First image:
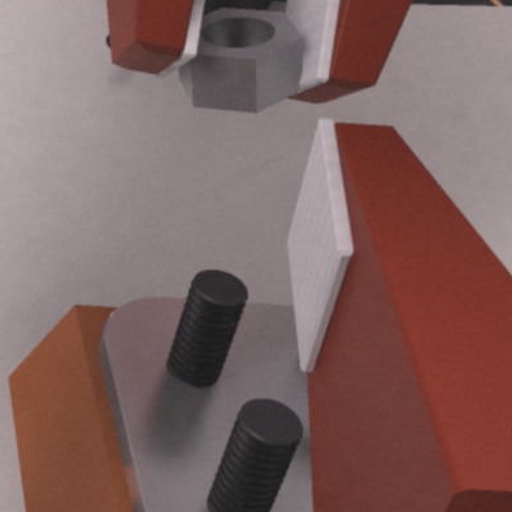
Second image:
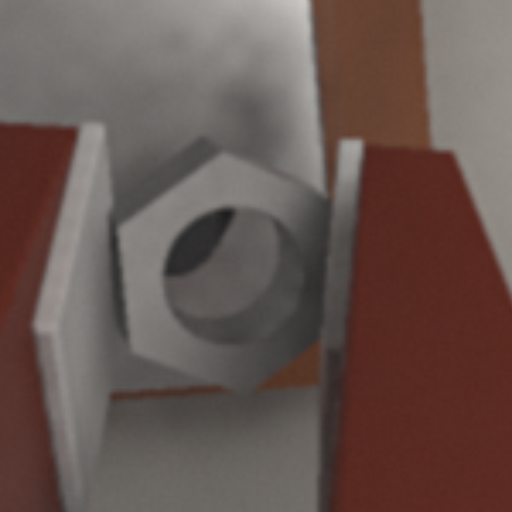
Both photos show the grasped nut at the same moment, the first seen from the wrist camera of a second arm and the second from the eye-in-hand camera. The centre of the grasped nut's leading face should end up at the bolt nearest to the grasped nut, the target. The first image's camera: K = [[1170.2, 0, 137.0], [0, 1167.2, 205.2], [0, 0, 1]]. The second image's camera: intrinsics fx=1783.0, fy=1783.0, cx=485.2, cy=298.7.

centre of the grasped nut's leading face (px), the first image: x=239, y=85
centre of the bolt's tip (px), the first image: x=221, y=285
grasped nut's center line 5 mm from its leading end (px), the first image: x=238, y=46
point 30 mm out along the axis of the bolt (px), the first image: x=285, y=92
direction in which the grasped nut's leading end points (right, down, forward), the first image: [0.07, 0.84, 0.54]
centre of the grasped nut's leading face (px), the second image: x=212, y=252
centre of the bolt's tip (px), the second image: x=168, y=230
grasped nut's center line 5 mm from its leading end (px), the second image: x=228, y=269
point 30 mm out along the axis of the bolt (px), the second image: x=105, y=308
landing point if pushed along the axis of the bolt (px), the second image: x=256, y=181
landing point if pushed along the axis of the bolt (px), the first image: x=174, y=298

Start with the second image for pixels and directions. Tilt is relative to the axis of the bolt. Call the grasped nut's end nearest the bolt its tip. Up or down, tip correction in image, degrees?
Down 2°

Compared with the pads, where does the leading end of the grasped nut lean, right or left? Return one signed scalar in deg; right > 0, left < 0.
-17

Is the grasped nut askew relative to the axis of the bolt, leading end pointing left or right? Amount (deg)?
17 degrees left

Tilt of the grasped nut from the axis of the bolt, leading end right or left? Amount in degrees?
17 degrees left

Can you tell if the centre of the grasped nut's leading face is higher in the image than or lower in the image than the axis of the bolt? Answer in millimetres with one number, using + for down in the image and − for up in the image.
-3.9

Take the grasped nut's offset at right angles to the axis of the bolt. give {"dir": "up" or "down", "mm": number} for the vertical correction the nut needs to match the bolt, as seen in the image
{"dir": "down", "mm": 3.9}
